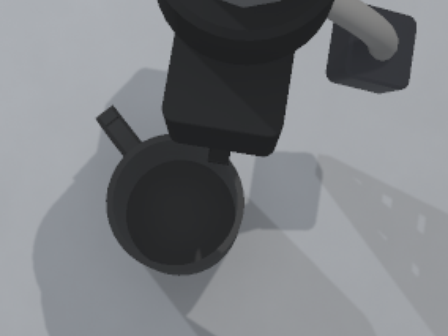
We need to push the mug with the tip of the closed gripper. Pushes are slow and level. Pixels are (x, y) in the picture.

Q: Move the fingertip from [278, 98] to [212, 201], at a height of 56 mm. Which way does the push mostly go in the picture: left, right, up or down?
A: down

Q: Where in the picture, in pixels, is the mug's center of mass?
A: [171, 200]

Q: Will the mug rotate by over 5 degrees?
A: Yes.
